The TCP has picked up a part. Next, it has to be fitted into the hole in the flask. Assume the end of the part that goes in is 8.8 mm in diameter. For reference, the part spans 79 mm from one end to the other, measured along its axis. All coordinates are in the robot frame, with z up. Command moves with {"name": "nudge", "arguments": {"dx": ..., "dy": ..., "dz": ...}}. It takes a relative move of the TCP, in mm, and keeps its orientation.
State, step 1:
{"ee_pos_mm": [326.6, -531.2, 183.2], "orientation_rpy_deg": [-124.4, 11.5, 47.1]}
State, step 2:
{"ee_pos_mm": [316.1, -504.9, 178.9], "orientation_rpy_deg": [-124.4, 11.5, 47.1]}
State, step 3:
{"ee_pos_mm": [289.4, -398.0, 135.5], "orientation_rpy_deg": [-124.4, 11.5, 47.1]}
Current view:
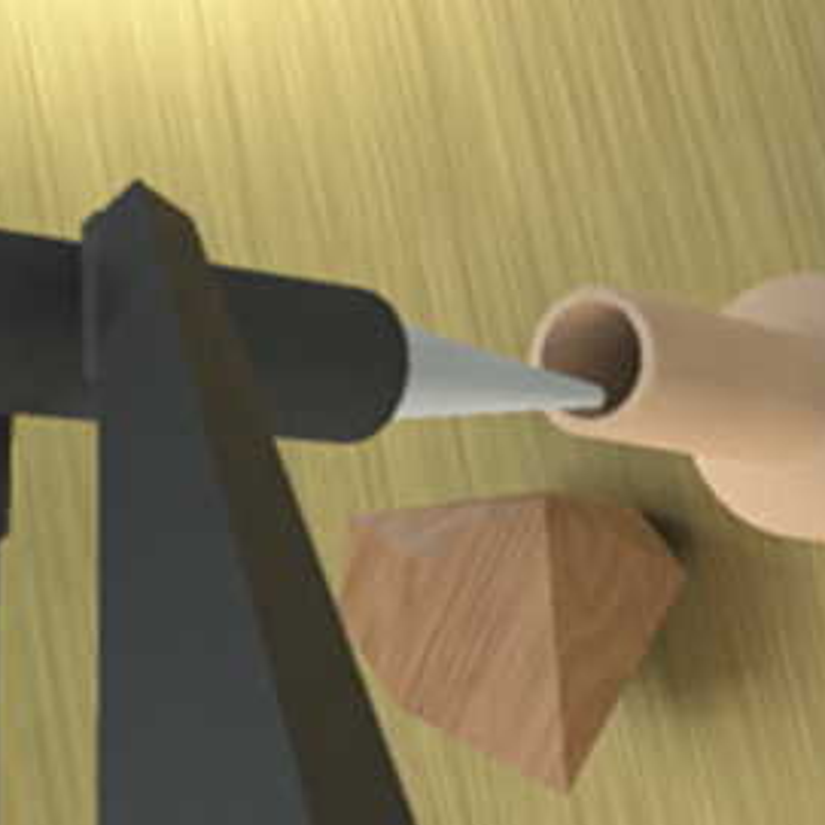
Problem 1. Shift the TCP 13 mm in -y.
{"name": "nudge", "arguments": {"dx": 0.0, "dy": -13.0, "dz": 0.0}}
